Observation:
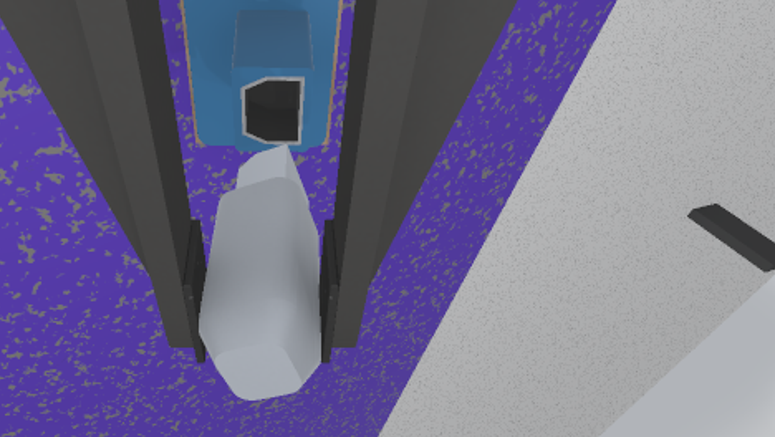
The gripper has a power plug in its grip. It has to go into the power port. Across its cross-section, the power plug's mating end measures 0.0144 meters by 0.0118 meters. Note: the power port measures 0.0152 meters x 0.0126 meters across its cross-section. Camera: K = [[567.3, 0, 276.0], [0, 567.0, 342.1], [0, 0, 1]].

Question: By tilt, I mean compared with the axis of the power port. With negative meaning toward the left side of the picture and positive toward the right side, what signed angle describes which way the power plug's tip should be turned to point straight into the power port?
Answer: -2°
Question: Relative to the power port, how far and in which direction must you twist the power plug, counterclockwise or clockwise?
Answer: Twist it 21° clockwise.
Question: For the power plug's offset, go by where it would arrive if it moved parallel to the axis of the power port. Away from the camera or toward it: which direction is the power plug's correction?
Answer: Toward the camera.
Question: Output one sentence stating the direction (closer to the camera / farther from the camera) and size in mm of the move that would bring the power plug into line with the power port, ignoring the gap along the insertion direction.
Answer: Move it 4 mm closer to the camera.
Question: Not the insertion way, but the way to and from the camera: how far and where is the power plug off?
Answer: 4 mm too far from the camera
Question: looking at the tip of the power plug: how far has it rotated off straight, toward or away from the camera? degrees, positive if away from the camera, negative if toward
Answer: +4°
